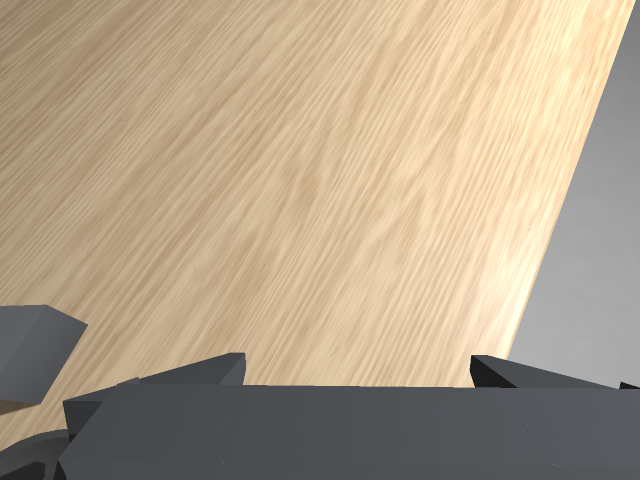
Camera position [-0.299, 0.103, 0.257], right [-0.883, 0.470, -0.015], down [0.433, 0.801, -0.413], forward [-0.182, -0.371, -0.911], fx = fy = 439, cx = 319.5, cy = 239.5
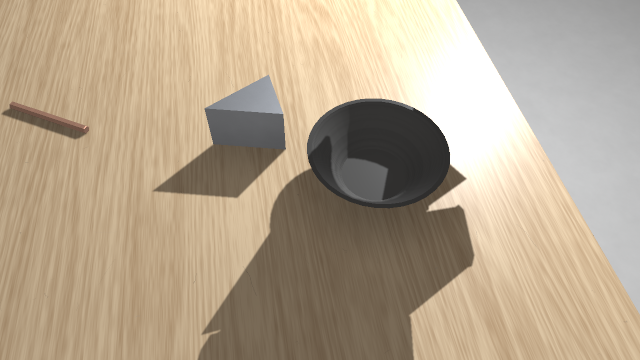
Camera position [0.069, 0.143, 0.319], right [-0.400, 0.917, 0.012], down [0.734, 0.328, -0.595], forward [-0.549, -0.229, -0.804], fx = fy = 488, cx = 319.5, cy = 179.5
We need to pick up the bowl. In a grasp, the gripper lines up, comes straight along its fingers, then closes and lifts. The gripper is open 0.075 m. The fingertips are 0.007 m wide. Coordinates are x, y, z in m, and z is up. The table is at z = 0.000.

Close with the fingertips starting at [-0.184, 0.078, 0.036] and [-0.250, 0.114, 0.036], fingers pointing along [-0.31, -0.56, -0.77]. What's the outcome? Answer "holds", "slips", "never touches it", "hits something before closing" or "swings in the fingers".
slips
